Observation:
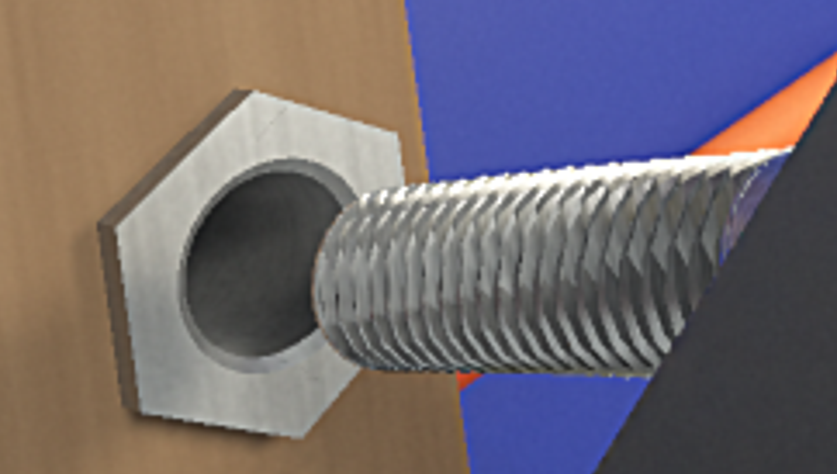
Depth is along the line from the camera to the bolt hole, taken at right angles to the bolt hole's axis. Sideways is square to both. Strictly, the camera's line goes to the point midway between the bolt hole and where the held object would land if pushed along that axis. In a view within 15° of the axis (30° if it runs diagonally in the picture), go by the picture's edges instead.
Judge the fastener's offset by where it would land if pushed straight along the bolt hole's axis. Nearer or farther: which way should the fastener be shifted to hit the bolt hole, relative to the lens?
Farther

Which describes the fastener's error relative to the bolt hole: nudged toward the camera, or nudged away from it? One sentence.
It's nudged toward the camera.

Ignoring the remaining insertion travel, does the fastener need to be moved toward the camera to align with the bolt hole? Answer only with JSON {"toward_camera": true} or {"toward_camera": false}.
{"toward_camera": false}

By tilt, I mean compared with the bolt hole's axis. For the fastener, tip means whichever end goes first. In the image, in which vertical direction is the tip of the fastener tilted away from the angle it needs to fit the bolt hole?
Down

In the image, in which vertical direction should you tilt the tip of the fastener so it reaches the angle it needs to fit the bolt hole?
Up

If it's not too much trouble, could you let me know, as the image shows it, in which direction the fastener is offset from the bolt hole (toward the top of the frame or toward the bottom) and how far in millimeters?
Toward the top of the frame, 0.7 mm
